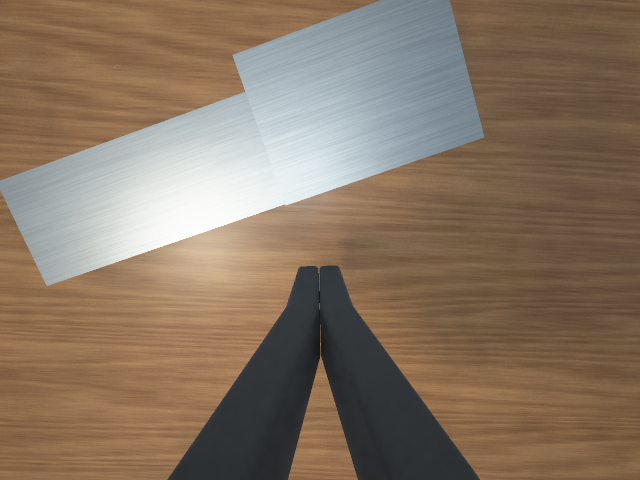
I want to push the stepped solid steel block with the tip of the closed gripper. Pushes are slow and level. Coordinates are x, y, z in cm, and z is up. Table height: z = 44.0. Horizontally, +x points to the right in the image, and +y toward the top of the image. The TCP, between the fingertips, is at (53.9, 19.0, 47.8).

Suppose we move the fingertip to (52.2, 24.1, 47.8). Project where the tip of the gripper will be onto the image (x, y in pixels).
(265, 131)

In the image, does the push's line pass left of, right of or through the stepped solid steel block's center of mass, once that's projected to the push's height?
Through it

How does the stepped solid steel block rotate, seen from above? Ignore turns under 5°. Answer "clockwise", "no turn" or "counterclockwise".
no turn
